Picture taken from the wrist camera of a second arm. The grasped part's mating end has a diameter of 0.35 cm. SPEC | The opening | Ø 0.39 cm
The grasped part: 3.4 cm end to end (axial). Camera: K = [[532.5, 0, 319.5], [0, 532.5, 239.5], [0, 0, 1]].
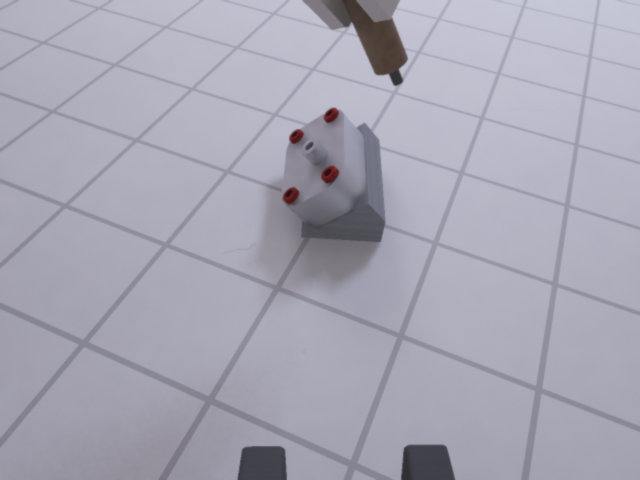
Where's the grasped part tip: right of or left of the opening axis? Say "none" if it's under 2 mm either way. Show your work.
Leading end at [398, 82], opening at [309, 146]
Gap along the axis ≈ 6.4 mm
Pushed straight in, it lands at [408, 97]
Its miss has a component of 107.3 px right
Scale that way ≈ 3.01 px/mm
Offset = 107.3 / 3.01 = 35.6 mm
Answer: right
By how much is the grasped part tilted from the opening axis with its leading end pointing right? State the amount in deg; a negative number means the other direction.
-12
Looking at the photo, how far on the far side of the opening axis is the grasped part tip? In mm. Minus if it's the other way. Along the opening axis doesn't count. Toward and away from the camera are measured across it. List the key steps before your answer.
Leading end at [398, 82], opening at [309, 146]
Gap along the axis ≈ 6.4 mm
Pushed straight in, it lands at [408, 97]
Its miss has a component of 28.8 px closer to the camera
Scale that way ≈ 1.48 px/mm
Offset = 28.8 / 1.48 = 19.5 mm
Answer: -19.5
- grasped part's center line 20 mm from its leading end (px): [373, 23]
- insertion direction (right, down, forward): [0.60, 0.54, 0.59]
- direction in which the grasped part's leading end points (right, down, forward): [0.44, 0.68, 0.58]
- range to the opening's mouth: 19.4 cm
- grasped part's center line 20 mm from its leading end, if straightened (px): [362, 33]
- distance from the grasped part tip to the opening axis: 40.6 mm
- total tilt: 12 degrees
